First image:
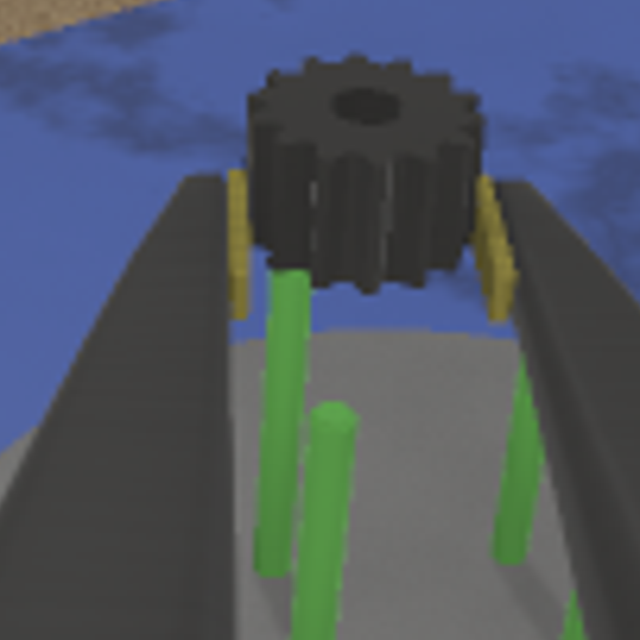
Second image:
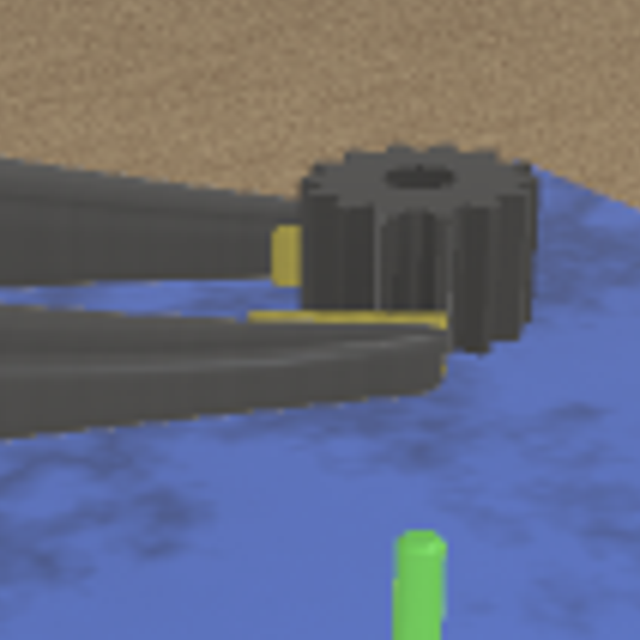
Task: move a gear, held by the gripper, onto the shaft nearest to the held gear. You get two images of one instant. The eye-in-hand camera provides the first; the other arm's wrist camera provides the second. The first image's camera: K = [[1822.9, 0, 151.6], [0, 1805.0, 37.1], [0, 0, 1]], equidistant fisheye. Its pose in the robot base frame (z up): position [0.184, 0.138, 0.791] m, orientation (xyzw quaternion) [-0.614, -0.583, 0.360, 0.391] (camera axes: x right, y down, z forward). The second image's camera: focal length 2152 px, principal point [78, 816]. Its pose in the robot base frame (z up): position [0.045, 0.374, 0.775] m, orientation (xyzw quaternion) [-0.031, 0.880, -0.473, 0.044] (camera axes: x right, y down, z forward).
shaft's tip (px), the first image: [333, 412]
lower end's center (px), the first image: [357, 231]
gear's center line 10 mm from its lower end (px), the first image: [364, 142]
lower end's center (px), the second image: [414, 320]
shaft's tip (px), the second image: [420, 536]
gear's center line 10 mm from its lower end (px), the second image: [418, 219]
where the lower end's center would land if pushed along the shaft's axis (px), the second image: [405, 539]
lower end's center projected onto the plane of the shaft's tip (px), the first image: [340, 420]
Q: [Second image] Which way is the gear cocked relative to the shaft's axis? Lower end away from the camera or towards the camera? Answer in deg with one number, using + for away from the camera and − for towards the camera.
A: 0.0
